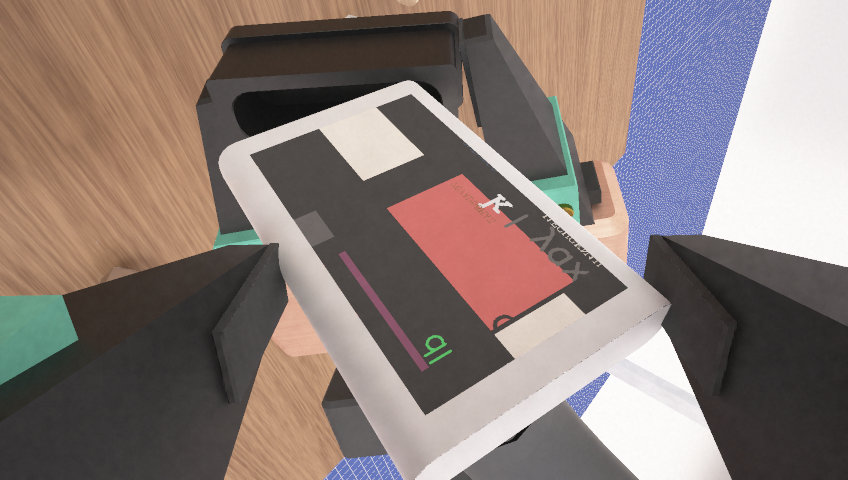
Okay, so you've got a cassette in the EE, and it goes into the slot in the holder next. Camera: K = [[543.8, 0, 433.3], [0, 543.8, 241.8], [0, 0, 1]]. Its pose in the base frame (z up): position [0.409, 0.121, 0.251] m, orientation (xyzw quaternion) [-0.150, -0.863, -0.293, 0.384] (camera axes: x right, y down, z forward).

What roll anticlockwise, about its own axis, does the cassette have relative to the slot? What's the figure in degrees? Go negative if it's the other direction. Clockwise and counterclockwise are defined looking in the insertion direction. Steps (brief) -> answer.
Across its tip, its midline runs from [221, 172] to [420, 96]
Matched to the slot, that would run from [222, 176] to [420, 92]
So it's rolled about 2° clockwise
=> -2
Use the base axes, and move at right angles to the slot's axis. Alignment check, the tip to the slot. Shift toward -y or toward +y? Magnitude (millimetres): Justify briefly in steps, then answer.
Move to the right ≈ 1.1 mm, along [-0.65, 0.35, 0.68]
Move away from the viewer ≈ 3.5 mm, along [0.15, 0.93, -0.34]
y: 1.1 × 0.35 + 3.5 × 0.93 = 3.6 mm
=> +y, 3.6 mm
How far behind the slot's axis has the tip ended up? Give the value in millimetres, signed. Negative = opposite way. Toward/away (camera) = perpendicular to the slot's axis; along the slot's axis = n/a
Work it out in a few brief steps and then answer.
Tip at [328, 131], slot at [337, 113]
Gap along the axis ≈ 12.8 mm
Pushed straight in, it lands at [336, 98]
Its miss has a component of 13.5 px toward the viewer
Scale that way ≈ 3.85 px/mm
Offset = 13.5 / 3.85 = 3.5 mm
=> -3.5
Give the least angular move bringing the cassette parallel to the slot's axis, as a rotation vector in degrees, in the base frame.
[-1, 33, -5]
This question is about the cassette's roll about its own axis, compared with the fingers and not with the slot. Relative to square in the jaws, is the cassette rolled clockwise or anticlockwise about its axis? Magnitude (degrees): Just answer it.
clockwise, 1°
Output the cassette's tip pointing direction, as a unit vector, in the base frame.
[-0.26, -0.16, -0.95]
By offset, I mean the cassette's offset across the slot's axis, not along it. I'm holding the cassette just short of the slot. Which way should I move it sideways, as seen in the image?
Right.
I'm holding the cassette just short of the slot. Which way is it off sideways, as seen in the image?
Left.
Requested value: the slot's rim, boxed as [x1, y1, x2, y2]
[234, 82, 442, 141]
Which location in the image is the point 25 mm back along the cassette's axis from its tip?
[389, 202]
